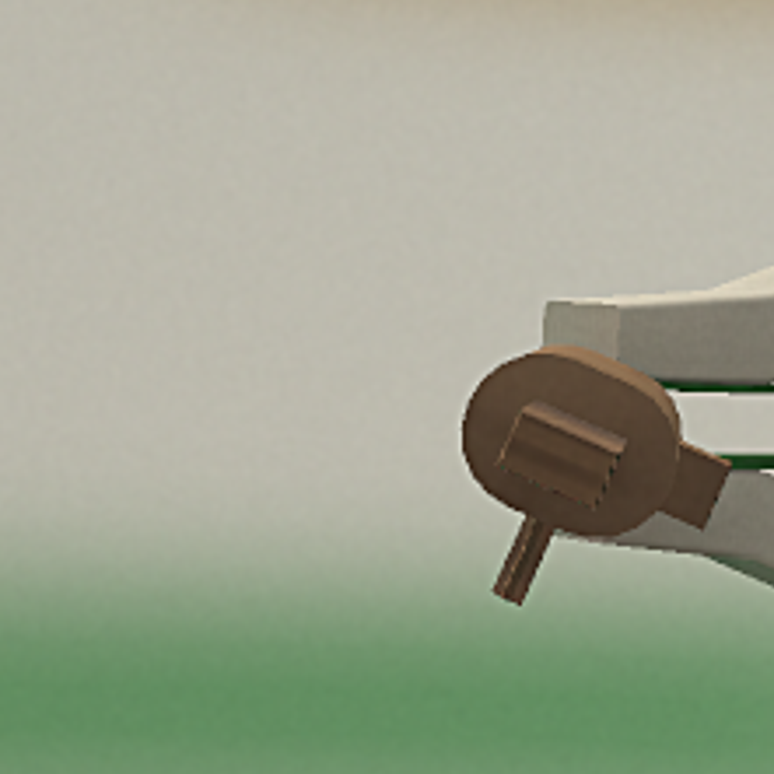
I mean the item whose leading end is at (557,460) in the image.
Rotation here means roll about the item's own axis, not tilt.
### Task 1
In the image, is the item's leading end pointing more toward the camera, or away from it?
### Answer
toward
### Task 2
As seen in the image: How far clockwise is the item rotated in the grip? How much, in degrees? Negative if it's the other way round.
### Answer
20
